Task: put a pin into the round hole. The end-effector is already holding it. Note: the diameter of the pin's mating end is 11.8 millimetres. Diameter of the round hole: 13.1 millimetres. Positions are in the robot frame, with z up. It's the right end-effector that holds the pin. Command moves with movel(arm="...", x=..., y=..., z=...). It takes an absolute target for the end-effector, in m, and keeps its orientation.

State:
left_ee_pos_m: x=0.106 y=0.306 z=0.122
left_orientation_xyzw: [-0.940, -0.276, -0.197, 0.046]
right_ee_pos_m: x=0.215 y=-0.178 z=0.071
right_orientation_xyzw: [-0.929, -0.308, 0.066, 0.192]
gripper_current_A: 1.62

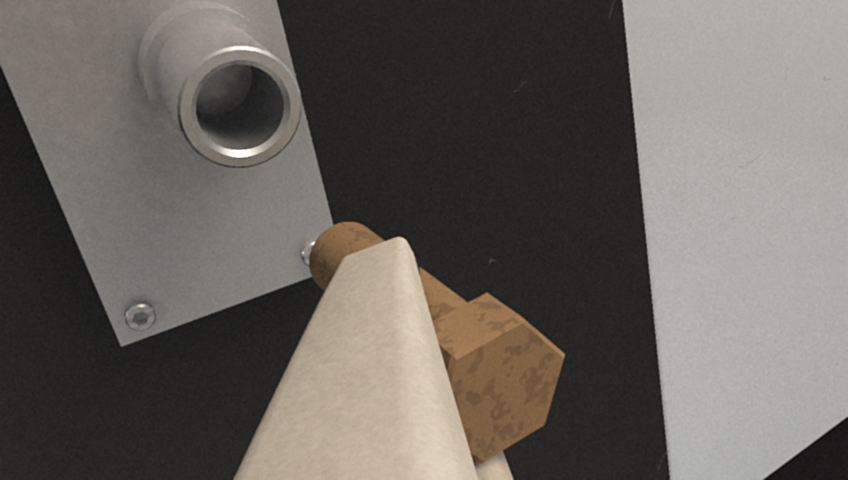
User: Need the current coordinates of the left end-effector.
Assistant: x=0.106 y=0.306 z=0.122
